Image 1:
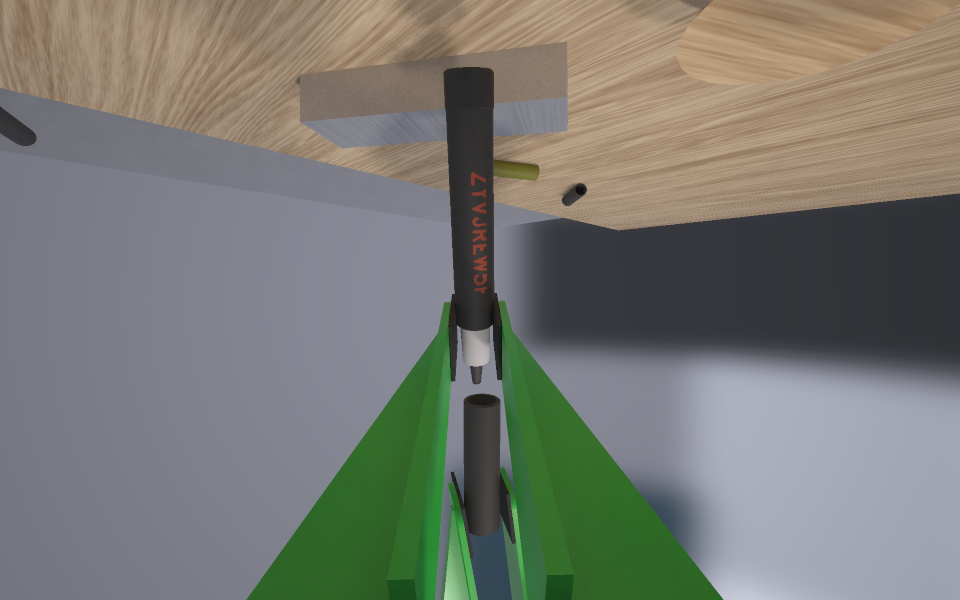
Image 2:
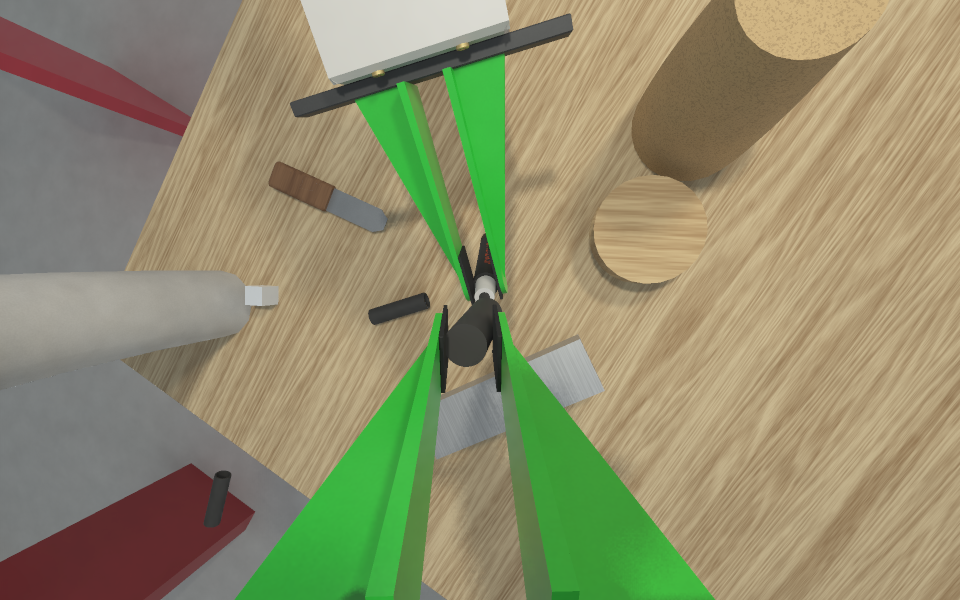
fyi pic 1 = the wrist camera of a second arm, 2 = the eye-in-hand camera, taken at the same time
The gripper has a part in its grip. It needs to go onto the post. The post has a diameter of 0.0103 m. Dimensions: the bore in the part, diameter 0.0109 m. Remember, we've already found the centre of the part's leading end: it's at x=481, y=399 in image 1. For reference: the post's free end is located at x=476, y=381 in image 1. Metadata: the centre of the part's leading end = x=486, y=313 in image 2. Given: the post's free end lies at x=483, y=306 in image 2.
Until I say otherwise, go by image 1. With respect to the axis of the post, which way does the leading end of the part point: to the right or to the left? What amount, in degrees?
right, 1.2°
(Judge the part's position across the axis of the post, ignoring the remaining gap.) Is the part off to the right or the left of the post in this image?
The right
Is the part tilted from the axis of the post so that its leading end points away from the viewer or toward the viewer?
away
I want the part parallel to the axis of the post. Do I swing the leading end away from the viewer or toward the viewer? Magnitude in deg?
toward, 15.9°
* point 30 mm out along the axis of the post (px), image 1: x=478, y=446
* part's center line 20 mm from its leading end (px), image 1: x=481, y=451
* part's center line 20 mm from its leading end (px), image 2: x=479, y=323
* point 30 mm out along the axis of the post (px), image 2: x=479, y=340
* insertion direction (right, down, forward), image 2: [0.06, -0.42, 0.90]
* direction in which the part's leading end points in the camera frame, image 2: [0.15, -0.17, 0.97]
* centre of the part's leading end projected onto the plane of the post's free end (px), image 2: x=487, y=305
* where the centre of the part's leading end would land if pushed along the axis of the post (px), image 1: x=481, y=381
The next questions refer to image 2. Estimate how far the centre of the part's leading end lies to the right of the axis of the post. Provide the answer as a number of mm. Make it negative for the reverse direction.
1.6
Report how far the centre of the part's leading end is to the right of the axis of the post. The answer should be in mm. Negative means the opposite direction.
1.6
